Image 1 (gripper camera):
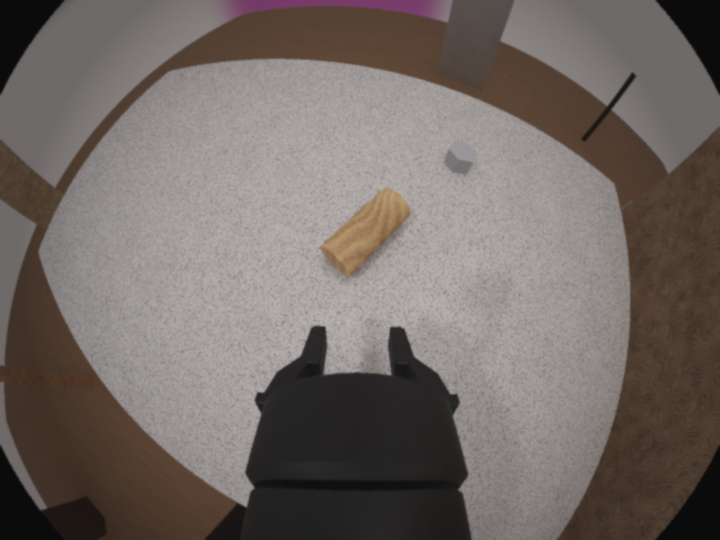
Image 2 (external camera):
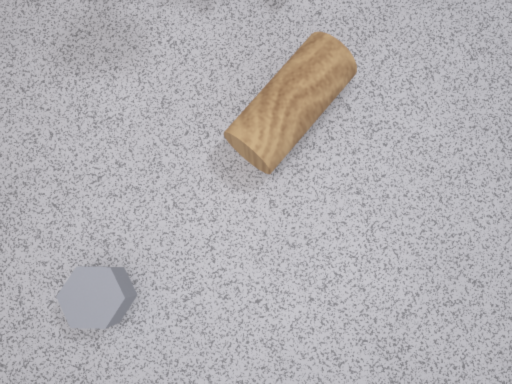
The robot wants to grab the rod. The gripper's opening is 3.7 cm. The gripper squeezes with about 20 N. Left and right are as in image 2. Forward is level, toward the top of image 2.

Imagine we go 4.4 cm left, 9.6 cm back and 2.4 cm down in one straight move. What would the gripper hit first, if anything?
Nothing
